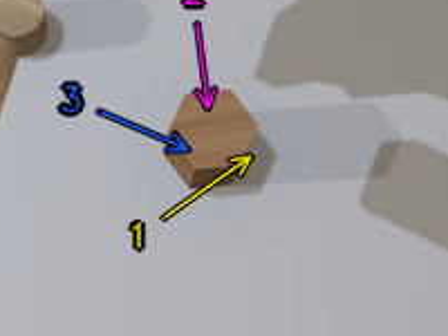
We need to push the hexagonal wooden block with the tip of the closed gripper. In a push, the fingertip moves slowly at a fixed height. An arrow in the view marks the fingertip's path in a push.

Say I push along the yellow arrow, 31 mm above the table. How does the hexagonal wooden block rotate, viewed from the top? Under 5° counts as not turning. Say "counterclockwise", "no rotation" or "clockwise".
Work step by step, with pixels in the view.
The push goes from [163, 218] to [249, 157].
In the view, it goes mostly right.
The center of mass is at [209, 140]. Projected to the push's height, it's at [211, 131].
The push's line passes below the center of mass.
Pushing right, below the center of mass, turns it counterclockwise.
Answer: counterclockwise
